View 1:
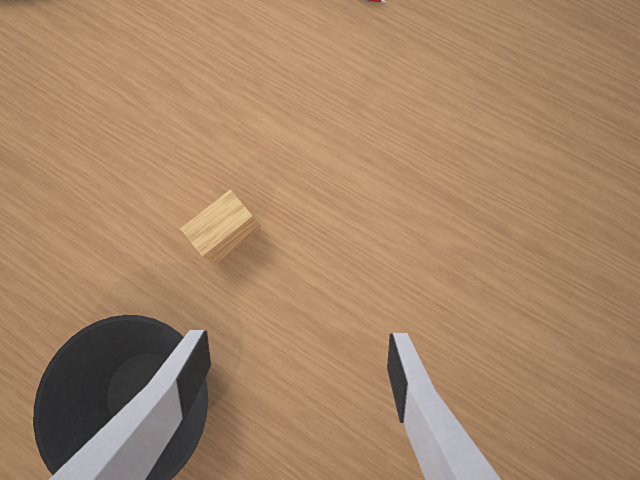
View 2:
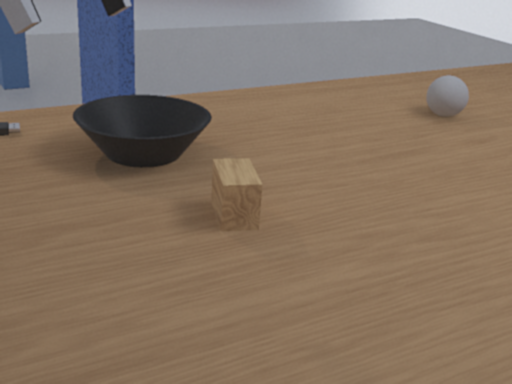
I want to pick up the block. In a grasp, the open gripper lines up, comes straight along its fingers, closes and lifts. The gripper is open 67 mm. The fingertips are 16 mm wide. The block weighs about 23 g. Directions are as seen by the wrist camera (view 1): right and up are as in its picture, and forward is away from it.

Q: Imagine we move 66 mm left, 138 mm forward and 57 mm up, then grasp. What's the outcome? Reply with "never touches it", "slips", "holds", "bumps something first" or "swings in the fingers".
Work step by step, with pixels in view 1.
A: Open fingertips: (181, 218) and (267, 219)
Their height above the table: 8 mm
Way in: clear.
The fingers overlap it by 34 mm from their tips.
Width at the pads: 49 mm
Once gripped, the pads press on it head-on.
Weight: about 23 g
Center of mass: (223, 227)
The pads can hold that.
Answer: holds
